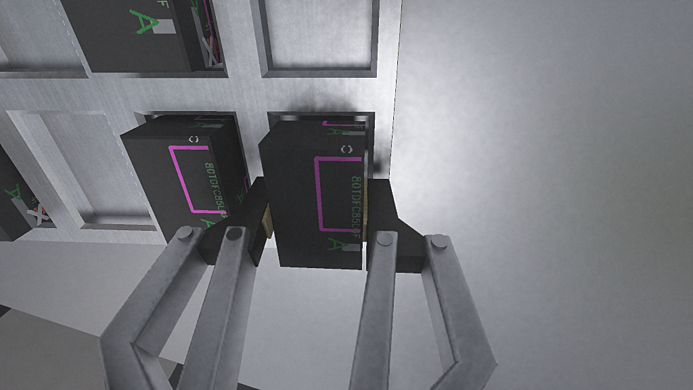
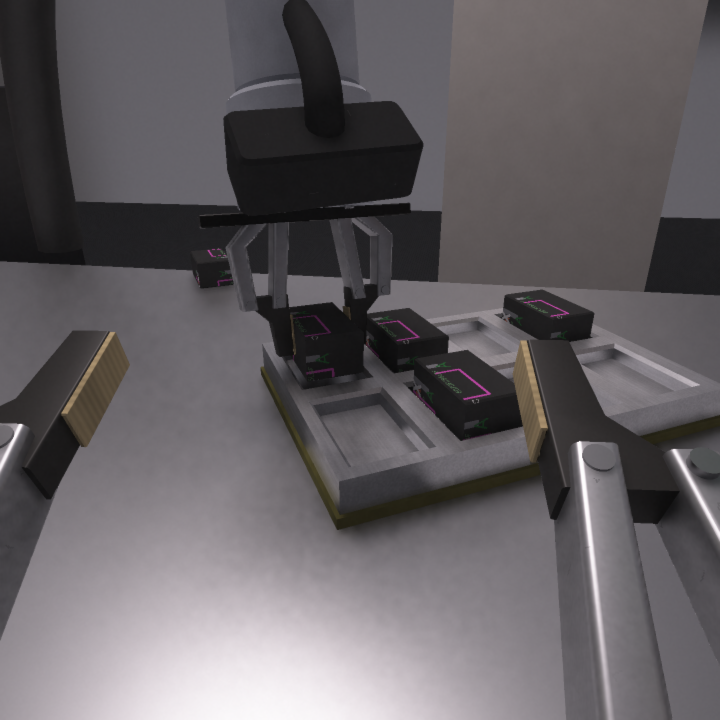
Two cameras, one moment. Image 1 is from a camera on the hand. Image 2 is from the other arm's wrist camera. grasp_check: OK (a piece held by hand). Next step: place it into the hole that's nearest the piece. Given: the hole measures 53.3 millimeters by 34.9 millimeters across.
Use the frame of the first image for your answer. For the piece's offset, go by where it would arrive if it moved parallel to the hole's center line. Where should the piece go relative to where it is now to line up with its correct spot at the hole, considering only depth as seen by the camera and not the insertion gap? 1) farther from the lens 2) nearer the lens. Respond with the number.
1
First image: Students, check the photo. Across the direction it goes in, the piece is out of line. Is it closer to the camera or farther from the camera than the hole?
Closer
